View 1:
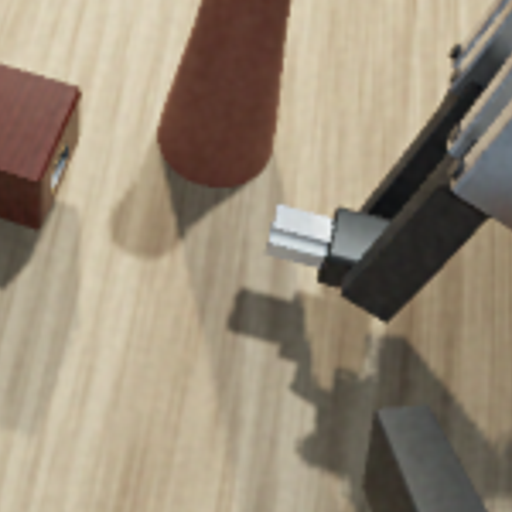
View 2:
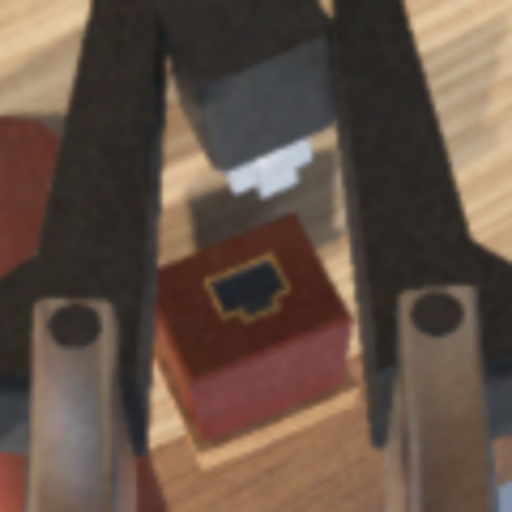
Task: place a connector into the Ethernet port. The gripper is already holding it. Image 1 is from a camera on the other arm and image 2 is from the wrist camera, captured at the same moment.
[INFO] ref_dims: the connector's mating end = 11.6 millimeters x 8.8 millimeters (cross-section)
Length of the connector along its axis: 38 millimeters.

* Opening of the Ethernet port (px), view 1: [59, 166]
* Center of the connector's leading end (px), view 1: [271, 229]
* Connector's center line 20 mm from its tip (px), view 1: [344, 249]
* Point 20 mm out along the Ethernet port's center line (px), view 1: [130, 188]
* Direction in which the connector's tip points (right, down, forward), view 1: [-0.96, -0.26, 0.15]
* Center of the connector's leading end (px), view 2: [263, 159]
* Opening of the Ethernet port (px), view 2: [247, 286]
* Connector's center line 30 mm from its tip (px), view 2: [247, 48]
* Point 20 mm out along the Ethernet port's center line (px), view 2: [244, 244]
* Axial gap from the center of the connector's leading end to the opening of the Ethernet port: 58.6 mm
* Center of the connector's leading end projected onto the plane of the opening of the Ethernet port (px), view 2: [269, 303]
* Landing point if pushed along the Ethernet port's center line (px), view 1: [57, 163]
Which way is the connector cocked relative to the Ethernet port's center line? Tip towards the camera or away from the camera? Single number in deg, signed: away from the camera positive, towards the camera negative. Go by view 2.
+0.9
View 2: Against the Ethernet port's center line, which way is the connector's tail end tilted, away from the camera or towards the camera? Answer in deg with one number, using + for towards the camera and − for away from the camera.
+0.9
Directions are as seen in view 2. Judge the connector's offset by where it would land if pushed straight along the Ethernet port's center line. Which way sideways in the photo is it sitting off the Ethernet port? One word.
right
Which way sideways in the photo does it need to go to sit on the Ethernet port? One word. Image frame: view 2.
left
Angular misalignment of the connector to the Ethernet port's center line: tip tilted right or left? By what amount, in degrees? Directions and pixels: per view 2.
Right, 2.5 deg
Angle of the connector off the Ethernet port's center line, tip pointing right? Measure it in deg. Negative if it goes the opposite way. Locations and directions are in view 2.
+2.5
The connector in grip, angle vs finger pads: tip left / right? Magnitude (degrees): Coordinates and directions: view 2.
Right, 3.3 deg
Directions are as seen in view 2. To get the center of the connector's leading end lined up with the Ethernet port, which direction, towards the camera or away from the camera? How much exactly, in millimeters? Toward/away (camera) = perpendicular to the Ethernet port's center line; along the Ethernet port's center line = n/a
Away, 3.9 mm
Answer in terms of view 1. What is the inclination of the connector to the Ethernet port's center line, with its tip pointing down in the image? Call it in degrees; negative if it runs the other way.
+2.3
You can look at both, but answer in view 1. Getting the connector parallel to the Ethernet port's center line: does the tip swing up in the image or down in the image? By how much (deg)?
Up, 2.3 deg
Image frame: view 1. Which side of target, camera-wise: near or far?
Near.
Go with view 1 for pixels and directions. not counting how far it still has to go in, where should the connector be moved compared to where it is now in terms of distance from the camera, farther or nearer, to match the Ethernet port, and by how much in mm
farther, 5.3 mm
